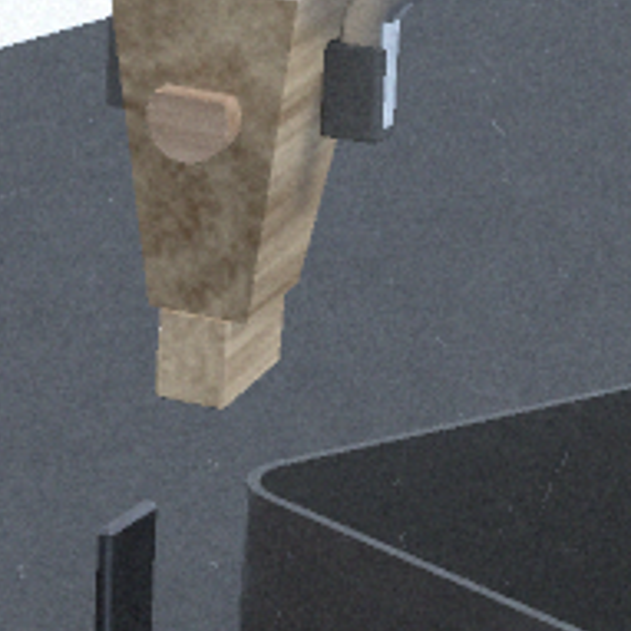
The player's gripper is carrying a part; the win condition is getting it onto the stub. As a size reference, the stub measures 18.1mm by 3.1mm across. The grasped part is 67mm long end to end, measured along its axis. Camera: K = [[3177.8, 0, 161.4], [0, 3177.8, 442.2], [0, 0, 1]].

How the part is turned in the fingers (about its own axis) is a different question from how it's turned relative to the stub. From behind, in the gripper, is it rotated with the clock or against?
against
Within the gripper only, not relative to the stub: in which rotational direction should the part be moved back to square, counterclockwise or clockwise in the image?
Clockwise
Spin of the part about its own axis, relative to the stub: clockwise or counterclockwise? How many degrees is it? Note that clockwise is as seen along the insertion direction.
4° counterclockwise
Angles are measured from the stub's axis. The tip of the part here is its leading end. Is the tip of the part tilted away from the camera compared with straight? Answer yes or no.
yes
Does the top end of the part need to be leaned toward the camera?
No
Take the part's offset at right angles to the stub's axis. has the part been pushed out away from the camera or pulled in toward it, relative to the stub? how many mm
pulled in toward the camera, 11.4 mm
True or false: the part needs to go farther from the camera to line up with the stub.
True
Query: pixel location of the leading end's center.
(217,377)
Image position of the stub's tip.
(127,514)
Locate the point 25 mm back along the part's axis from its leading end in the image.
(230,227)
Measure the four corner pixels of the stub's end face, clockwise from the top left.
(101,528), (145,499), (153,501), (110,529)
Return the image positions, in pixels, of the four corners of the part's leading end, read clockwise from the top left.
(152,396), (212,346), (280,360), (223,410)
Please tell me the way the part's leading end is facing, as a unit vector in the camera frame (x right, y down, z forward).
[-0.07, 0.93, 0.36]
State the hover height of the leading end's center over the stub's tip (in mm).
27.7
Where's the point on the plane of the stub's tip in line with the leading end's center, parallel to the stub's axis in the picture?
(209,541)
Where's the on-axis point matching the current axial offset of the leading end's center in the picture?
(134,353)
